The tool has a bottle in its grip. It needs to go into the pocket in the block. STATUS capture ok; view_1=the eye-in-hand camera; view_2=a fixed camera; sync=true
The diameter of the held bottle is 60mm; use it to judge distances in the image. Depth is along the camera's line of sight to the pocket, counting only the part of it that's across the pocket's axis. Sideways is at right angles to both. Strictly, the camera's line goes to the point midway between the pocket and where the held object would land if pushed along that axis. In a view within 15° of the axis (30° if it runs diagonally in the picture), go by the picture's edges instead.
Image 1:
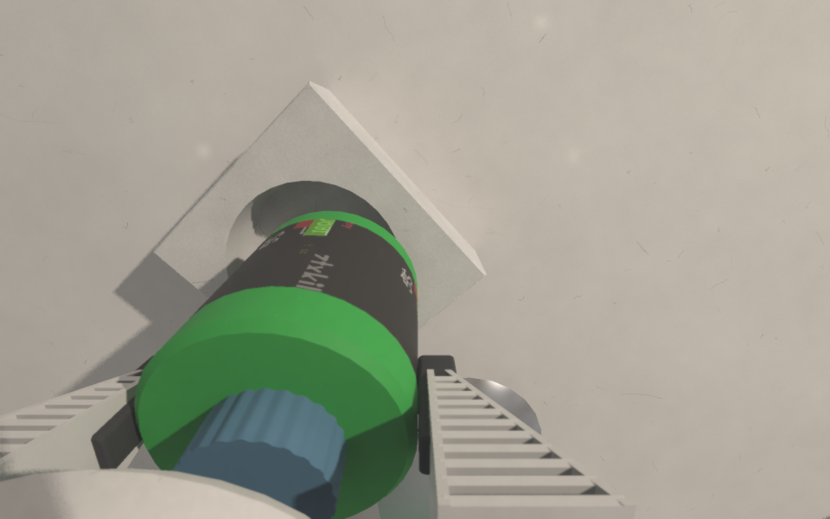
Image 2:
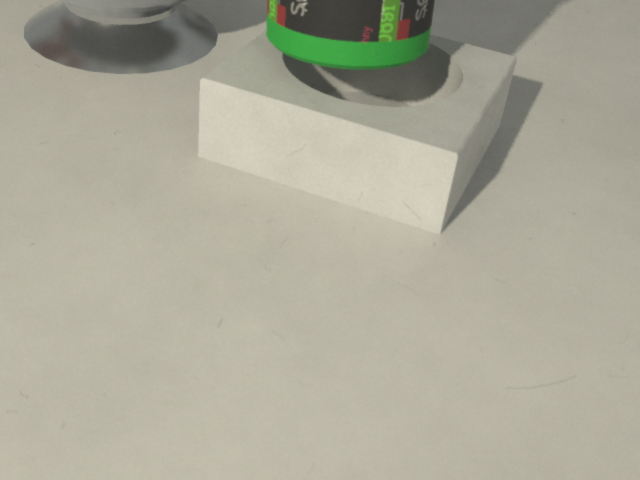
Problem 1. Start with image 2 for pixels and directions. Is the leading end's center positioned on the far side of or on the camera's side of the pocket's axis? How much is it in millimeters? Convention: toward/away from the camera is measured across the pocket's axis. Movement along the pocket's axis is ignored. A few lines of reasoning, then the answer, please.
Image 2: leading end at [346, 42], pocket at [372, 63]
Image 1: leading end at [337, 286], pocket at [314, 269]
Let g be the gap along the axis, d the offset away from image 2's camera, and s the offset to the right in image 2
s ≈ -10.7 mm
In image 2 it looks 6.0 mm out along the axis: 0.91 g + 0.42 d + 0.01 s = 6.0
In image 1 it looks 0.5 mm out along the axis: 0.42 g + 0.9 d + 0.11 s = 0.5
Solving: g = 7.5 mm, d = -1.6 mm
Answer: Camera's side, 1.6 mm
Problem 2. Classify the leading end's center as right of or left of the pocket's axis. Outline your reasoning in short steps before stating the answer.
Leading end at [346, 42], pocket at [372, 63]
Gap along the axis ≈ 7.4 mm
Pushed straight in, it lands at [344, 60]
Its miss has a component of 28.5 px left
Scale that way ≈ 2.66 px/mm
Offset = 28.5 / 2.66 = 10.7 mm
Answer: Left
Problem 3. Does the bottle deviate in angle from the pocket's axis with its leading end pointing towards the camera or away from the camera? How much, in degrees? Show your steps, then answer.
If it were straight, the bottle would be seen about 67° from end-on
It's seen about 72° from end-on
Its rear end leans 72 - 67 = 5° away from the camera, so its leading end points towards the camera
Answer: Towards, 5°
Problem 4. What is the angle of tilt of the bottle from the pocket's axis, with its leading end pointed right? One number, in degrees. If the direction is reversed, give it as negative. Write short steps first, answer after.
Leading end at [346, 42]
10 mm back along its center line: [349, 16]
If it were straight, that would be at [350, 16]
The difference has a component of 1.3 px left
At about 2.75 px/mm, that's 1.3 / 2.75 = 0.5 mm
Its rear end leans asin(0.5 / 10) = 3° that way, so its leading end points right
Answer: 3
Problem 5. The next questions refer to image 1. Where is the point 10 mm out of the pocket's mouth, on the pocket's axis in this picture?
[307, 279]
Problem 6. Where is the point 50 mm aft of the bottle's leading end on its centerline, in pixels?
[301, 379]
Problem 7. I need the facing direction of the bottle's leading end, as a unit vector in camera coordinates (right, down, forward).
[0.00, -0.41, 0.91]
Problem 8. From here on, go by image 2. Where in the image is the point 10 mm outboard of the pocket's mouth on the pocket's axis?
[376, 38]
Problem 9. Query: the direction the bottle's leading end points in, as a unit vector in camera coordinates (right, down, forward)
[-0.07, 0.85, 0.52]
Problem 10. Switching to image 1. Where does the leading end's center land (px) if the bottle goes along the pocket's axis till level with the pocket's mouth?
[340, 279]
